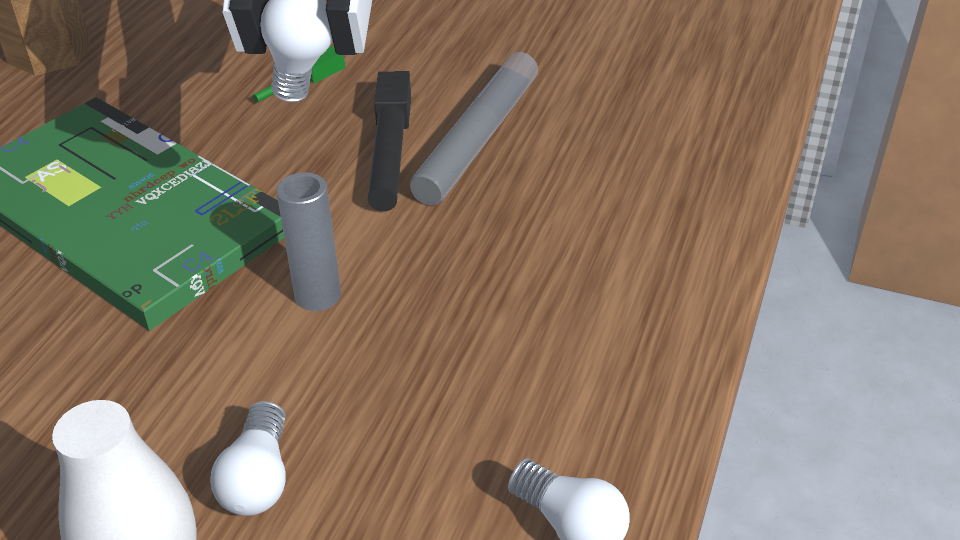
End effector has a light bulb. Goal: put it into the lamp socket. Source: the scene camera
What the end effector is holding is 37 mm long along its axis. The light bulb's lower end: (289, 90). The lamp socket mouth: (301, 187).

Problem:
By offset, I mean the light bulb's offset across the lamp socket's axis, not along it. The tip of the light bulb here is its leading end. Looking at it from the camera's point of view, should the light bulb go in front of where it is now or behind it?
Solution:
front
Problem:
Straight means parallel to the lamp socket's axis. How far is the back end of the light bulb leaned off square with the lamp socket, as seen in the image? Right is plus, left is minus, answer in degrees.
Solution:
12°
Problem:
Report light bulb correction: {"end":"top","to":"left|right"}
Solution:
{"end":"top","to":"left"}
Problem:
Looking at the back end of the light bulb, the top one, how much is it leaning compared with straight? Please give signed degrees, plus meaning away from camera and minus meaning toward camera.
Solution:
-9°
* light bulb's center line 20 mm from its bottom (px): (296, 40)
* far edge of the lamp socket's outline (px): (299, 176)
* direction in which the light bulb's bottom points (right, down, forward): [-0.22, 0.65, 0.73]
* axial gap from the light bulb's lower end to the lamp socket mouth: 35.9 mm
